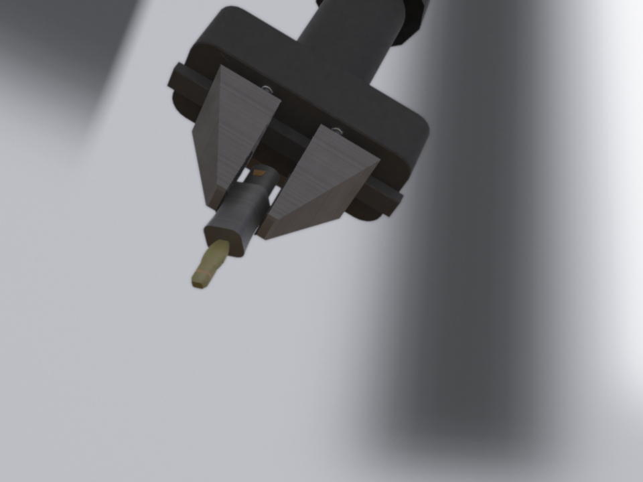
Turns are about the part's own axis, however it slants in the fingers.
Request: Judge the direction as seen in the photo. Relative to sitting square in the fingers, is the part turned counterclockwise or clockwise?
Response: Counterclockwise
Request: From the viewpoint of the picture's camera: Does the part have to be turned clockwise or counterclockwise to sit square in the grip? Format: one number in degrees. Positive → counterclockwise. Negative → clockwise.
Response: -30
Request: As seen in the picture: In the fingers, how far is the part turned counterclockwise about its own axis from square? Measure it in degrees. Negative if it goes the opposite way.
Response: 30
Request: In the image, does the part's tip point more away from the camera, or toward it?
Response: Toward
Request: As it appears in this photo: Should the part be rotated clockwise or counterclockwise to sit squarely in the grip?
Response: Clockwise
